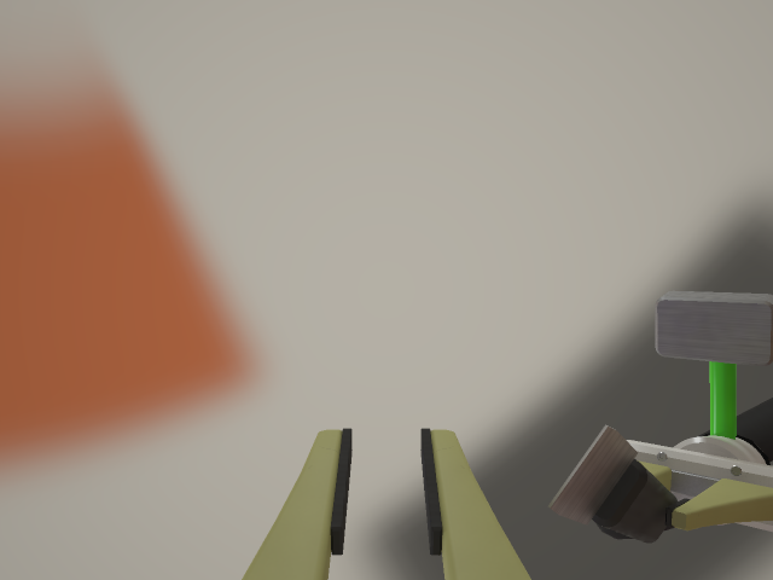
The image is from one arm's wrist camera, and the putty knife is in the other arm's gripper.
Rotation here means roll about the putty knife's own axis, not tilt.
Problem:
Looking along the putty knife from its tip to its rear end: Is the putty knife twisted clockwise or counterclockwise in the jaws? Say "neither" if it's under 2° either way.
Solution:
Clockwise
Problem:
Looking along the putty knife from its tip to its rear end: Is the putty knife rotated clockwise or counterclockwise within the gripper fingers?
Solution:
Clockwise
